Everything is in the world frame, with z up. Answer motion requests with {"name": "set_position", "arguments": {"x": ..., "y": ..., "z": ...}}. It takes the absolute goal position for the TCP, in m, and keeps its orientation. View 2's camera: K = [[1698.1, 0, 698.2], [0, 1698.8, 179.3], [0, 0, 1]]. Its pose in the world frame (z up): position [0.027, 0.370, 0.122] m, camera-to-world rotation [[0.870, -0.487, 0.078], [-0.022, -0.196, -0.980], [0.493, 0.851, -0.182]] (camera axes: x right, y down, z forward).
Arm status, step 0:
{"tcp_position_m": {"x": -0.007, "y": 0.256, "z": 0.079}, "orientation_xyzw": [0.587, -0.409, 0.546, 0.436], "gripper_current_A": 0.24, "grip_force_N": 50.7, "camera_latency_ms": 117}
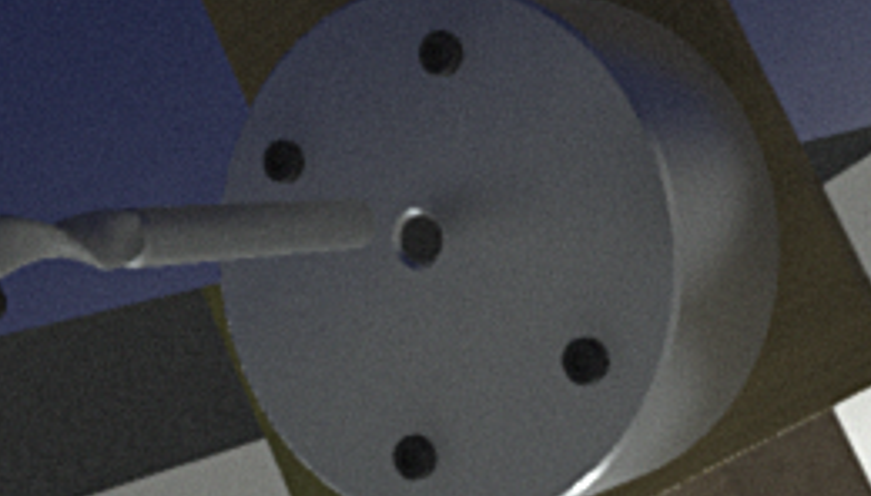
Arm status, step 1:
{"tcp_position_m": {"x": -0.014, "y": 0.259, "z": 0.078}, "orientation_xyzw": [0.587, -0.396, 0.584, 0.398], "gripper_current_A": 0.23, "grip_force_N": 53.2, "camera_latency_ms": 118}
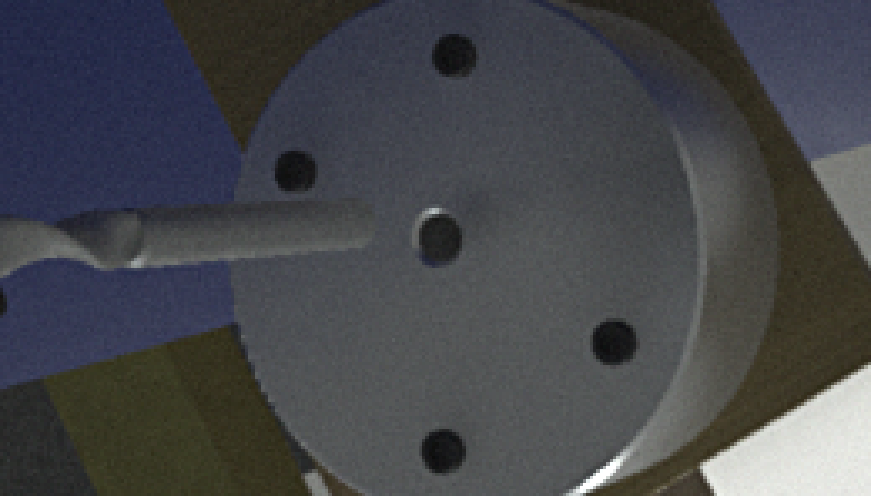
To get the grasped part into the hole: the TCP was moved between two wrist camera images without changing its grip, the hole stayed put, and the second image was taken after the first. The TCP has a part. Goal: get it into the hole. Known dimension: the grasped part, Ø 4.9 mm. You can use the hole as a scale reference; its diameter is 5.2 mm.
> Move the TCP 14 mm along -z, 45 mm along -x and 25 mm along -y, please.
{"name": "set_position", "arguments": {"x": -0.059, "y": 0.234, "z": 0.064}}

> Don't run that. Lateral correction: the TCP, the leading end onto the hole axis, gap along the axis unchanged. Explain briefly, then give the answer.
Now at {"x": -0.014, "y": 0.259, "z": 0.078}
Move by {"x": 0.001, "y": 0.000, "z": 0.003}
x: -0.014 + 0.001 = -0.013
y: 0.259 + 0.000 = 0.259
z: 0.078 + 0.003 = 0.081
=> {"name": "set_position", "arguments": {"x": -0.013, "y": 0.259, "z": 0.081}}

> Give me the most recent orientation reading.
[0.587, -0.396, 0.584, 0.398]

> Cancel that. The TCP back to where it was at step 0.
{"name": "set_position", "arguments": {"x": -0.007, "y": 0.256, "z": 0.079}}
